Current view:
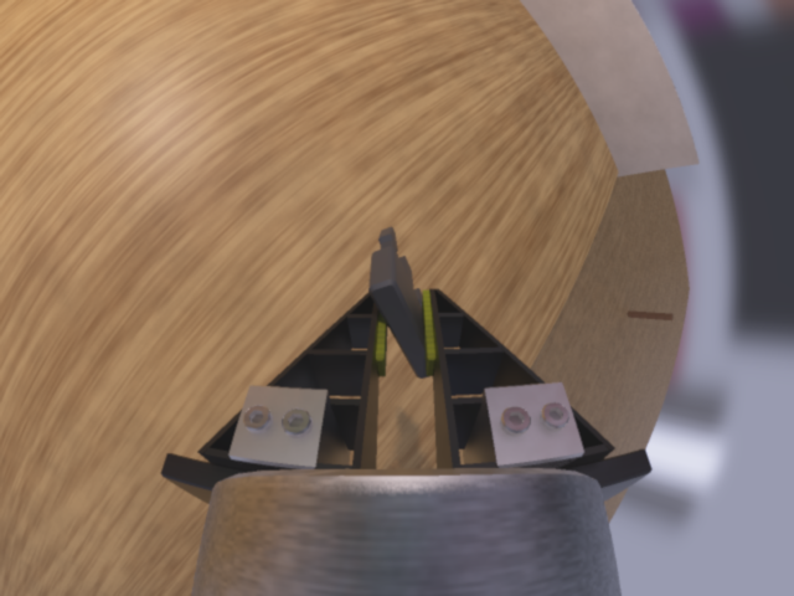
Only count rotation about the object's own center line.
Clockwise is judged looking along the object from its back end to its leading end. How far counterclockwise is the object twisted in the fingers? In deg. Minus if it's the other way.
20.0
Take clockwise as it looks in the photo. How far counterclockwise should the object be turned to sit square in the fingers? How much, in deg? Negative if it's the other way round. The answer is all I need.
-20.0
